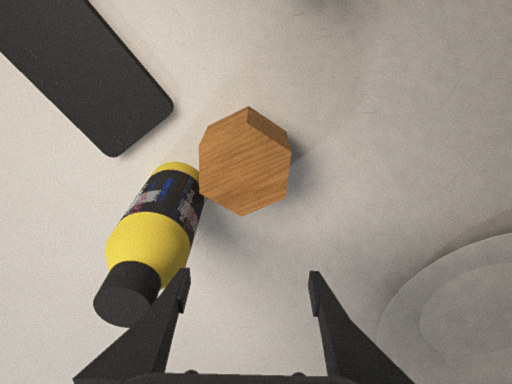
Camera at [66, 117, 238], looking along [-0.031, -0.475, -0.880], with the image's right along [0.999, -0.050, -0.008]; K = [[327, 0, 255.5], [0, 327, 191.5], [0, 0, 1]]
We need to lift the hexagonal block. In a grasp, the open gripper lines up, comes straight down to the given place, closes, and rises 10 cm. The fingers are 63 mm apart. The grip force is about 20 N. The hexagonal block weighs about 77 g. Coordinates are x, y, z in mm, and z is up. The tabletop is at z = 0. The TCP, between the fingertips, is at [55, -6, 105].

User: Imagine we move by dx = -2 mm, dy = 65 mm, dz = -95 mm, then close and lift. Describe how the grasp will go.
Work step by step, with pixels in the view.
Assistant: Open fingertips: [199, 109] and [290, 111]
Their height above the table: 10 mm
Way in: clear.
The fingers overlap it by 32 mm from their tips.
They only catch its edge, so the first finger pushes it aside.
Answer: A finger catches its edge, and pushes it aside.

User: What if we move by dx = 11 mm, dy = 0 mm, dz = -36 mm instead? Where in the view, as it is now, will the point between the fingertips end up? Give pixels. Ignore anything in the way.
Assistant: [268, 235]

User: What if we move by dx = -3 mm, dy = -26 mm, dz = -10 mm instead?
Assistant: [247, 298]

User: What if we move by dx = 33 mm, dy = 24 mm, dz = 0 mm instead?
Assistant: [313, 238]

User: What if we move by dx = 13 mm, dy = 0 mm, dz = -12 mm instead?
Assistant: [273, 260]
